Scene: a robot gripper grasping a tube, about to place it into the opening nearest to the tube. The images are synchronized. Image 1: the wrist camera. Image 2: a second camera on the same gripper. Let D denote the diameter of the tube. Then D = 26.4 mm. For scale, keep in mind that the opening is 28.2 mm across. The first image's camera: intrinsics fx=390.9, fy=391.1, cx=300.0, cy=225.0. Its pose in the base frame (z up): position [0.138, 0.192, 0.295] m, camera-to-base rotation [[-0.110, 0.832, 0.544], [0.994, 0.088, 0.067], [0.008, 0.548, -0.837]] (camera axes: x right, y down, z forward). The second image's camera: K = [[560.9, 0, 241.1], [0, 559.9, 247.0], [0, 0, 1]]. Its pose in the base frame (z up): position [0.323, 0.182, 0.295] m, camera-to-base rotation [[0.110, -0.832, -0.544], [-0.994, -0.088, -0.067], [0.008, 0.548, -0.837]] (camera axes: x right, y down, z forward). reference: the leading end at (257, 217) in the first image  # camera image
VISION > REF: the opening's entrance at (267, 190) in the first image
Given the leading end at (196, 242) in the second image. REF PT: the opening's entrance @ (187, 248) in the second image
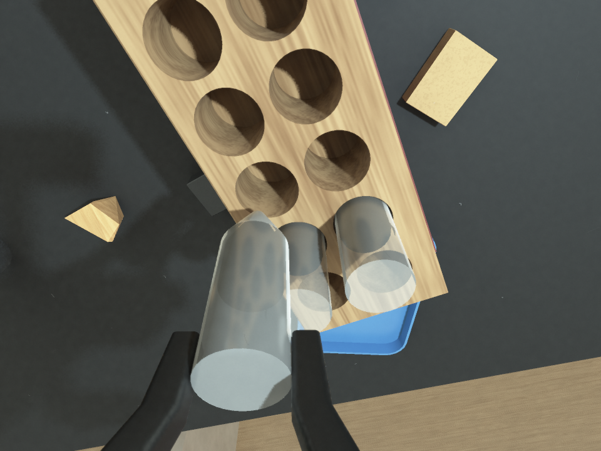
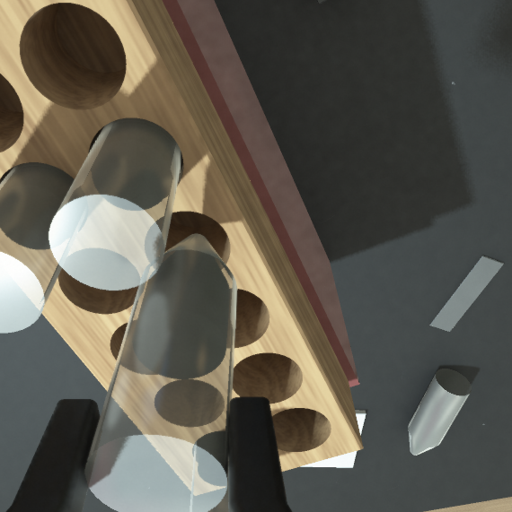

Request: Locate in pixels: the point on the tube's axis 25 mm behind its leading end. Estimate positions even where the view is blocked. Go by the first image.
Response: (254, 251)

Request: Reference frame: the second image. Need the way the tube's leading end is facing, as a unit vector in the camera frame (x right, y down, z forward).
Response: [0.03, -0.55, 0.84]

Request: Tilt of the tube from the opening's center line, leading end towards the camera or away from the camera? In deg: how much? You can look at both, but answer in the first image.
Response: 0°

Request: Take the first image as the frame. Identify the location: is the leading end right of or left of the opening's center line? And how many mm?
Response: 2 mm left

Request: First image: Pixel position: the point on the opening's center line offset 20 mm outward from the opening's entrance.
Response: (263, 214)

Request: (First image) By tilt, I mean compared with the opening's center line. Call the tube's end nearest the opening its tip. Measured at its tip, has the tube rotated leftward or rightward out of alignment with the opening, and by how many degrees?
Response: Leftward, 2°

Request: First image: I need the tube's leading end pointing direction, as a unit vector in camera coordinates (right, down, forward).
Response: [-0.04, -0.55, 0.84]

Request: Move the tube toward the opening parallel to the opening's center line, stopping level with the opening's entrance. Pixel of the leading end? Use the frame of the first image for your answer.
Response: (259, 206)

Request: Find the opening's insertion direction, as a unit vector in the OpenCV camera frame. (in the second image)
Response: [-0.01, -0.55, 0.84]

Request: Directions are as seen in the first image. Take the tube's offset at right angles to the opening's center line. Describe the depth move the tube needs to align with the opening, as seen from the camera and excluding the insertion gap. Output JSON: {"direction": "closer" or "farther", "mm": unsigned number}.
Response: {"direction": "closer", "mm": 9}

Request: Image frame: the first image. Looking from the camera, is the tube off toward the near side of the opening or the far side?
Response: Far side

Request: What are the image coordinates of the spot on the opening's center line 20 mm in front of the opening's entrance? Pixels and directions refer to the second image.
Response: (182, 285)

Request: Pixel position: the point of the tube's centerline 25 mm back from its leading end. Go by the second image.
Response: (188, 292)

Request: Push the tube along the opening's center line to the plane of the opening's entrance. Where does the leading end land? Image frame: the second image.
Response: (198, 227)
